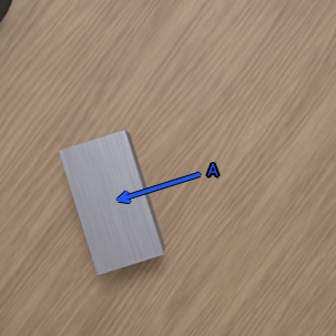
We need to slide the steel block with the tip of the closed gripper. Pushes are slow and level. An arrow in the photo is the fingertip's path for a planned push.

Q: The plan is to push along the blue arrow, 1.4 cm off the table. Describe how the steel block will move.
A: It slides along with almost no turn.

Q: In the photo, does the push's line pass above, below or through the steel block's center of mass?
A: Through it

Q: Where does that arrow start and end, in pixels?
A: From (199, 174) to (119, 199)
